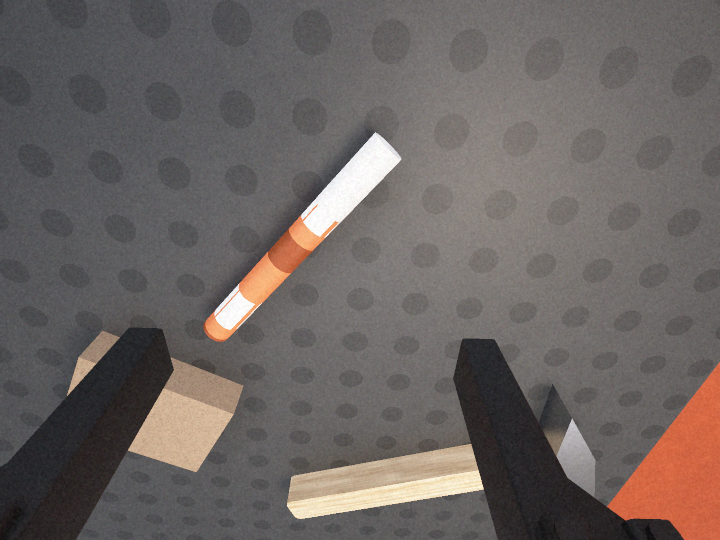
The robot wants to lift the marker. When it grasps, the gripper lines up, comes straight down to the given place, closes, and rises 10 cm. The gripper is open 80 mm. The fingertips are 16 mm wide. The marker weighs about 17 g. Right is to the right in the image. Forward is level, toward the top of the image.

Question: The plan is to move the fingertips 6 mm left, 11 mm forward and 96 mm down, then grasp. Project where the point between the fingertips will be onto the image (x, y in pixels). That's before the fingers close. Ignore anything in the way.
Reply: (320, 197)

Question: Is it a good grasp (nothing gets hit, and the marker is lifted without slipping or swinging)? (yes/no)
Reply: yes
